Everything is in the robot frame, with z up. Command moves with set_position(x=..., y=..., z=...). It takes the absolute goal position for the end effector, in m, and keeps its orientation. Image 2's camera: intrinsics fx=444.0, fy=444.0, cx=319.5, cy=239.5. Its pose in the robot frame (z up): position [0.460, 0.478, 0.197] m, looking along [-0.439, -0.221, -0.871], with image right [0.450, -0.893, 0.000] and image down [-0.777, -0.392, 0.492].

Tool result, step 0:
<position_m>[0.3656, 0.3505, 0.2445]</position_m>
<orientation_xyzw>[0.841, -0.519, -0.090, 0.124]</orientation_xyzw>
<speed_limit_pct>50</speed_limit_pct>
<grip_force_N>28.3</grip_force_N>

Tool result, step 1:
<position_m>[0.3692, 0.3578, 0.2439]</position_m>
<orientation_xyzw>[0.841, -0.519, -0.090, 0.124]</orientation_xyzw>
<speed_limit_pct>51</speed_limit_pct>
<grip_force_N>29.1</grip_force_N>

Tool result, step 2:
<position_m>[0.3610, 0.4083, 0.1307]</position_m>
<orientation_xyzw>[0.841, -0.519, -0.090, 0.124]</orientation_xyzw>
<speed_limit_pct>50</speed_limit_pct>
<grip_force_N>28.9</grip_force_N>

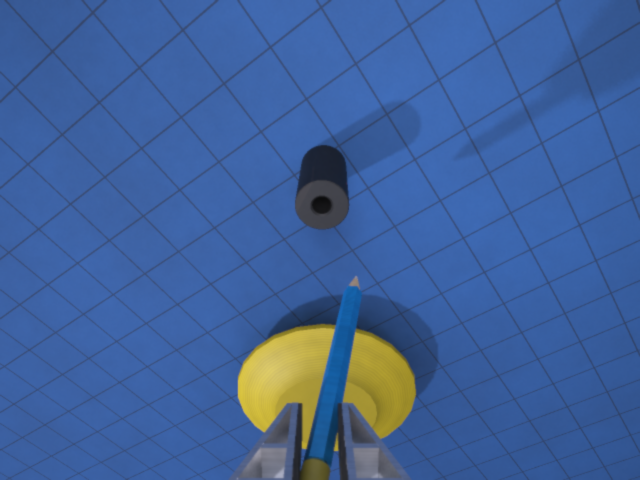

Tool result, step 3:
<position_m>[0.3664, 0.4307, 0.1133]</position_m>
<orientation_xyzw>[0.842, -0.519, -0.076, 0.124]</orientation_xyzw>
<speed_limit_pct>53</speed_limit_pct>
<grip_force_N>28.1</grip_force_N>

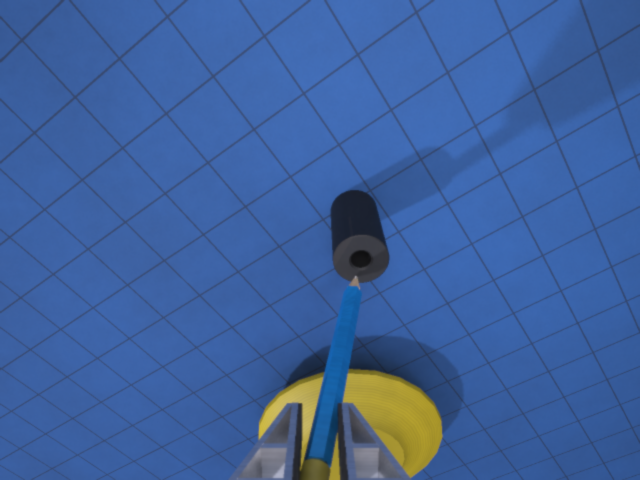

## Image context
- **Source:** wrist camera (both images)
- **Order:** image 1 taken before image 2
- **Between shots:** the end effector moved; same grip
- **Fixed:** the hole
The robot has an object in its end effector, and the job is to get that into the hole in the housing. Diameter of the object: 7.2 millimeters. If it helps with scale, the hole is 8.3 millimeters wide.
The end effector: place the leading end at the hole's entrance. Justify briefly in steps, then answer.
Now at [0.3664, 0.4307, 0.1133]
Move by [0.0078, 0.0020, -0.0002]
x: 0.3664 + 0.0078 = 0.3742
y: 0.4307 + 0.0020 = 0.4327
z: 0.1133 - 0.0002 = 0.1131
Answer: set_position(x=0.3742, y=0.4327, z=0.1131)

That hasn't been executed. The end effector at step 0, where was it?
[0.3656, 0.3505, 0.2445]
